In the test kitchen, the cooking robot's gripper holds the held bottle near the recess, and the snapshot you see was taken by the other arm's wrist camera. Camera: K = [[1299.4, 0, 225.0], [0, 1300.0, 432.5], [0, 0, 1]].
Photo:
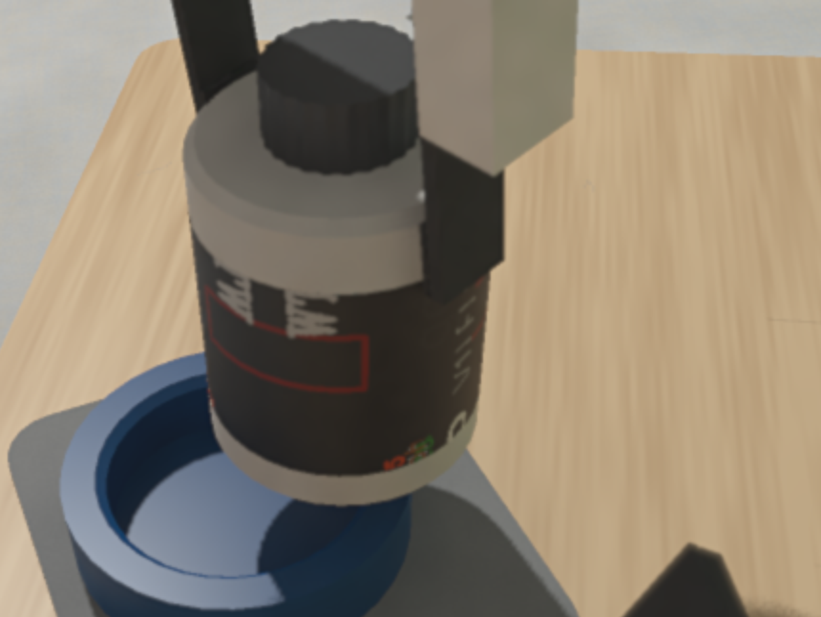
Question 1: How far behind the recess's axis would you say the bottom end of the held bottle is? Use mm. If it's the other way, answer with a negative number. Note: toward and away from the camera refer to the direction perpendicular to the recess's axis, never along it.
2.2
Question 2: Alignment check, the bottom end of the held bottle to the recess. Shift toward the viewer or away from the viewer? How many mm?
Toward, 2.2 mm
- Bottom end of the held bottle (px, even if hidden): (343, 412)
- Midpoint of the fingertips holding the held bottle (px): (344, 202)
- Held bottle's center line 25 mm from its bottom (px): (342, 312)
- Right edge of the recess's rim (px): (366, 457)
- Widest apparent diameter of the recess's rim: 263 px
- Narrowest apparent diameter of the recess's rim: 192 px
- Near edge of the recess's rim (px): (237, 569)
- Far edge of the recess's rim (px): (233, 376)
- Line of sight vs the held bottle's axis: 45.0°
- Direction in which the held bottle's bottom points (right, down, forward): [0.07, 0.70, 0.71]
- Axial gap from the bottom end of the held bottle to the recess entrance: 10.6 mm
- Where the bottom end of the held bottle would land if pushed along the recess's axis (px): (344, 451)
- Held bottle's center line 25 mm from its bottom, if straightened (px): (341, 312)
